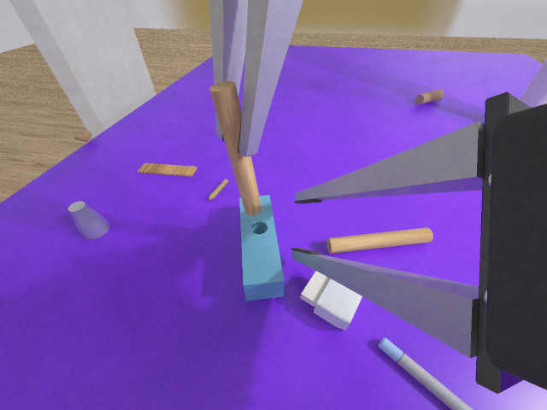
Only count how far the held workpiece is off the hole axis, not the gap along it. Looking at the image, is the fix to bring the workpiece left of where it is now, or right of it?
The fix is to bring it right.
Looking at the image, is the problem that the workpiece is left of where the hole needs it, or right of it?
It's left of it.
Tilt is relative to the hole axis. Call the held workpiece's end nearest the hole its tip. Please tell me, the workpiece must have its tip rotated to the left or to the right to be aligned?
To the left.
